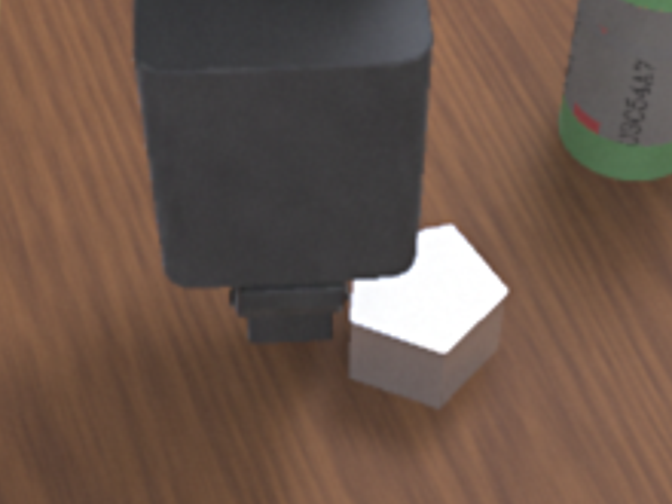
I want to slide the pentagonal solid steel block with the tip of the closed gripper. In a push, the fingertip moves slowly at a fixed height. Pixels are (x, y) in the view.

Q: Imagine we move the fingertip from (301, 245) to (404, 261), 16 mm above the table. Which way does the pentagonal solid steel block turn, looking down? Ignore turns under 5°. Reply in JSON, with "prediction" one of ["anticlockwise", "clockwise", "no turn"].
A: {"prediction": "clockwise"}

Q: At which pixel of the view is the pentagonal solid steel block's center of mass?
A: (420, 315)

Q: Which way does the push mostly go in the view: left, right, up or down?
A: right
